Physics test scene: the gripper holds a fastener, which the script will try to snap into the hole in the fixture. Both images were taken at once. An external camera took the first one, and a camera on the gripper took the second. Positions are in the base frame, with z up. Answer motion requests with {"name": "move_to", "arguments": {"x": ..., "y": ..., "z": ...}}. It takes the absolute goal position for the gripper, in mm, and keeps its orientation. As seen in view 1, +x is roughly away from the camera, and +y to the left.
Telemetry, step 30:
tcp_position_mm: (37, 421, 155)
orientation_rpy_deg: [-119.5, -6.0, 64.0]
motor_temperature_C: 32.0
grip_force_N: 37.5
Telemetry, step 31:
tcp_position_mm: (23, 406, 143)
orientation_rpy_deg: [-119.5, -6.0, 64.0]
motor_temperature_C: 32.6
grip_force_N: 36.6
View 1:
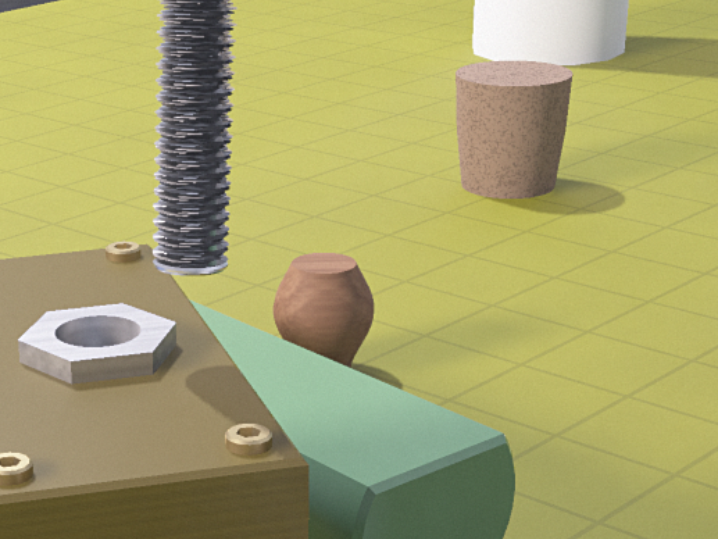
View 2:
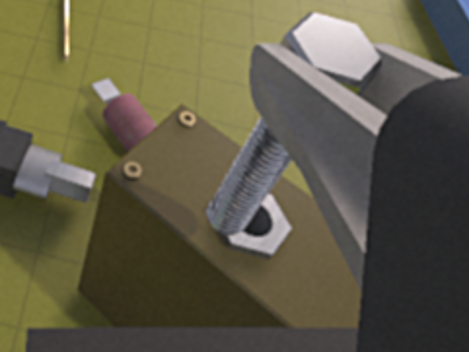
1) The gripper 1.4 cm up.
{"name": "move_to", "arguments": {"x": 23, "y": 406, "z": 157}}
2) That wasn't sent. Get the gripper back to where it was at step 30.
{"name": "move_to", "arguments": {"x": 37, "y": 421, "z": 155}}
